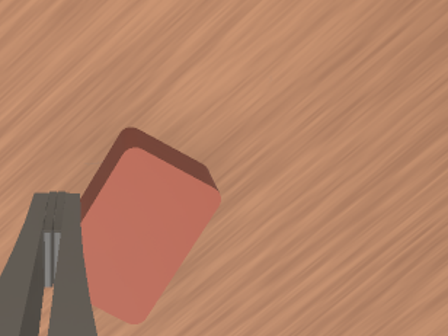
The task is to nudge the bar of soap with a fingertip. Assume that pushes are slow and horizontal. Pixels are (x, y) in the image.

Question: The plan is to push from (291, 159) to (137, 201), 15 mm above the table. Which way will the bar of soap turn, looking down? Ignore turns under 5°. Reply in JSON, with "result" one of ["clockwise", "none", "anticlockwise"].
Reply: {"result": "anticlockwise"}

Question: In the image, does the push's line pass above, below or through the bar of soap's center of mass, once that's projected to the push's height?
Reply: Above it

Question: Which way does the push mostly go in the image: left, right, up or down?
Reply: left
